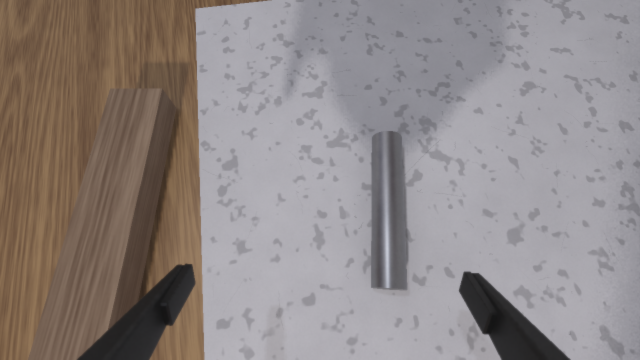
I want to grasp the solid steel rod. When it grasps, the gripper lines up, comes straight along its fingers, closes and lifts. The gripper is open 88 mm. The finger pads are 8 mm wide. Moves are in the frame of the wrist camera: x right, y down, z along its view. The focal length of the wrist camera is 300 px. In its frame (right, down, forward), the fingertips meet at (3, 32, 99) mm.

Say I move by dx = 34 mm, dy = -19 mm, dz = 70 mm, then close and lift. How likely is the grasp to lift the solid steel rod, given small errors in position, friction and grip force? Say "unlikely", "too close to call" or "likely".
too close to call

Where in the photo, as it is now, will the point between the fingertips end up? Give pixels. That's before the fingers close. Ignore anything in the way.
(385, 202)

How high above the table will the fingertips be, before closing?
12 mm

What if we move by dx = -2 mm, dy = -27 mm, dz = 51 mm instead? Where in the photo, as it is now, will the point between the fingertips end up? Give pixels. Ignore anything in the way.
(320, 190)
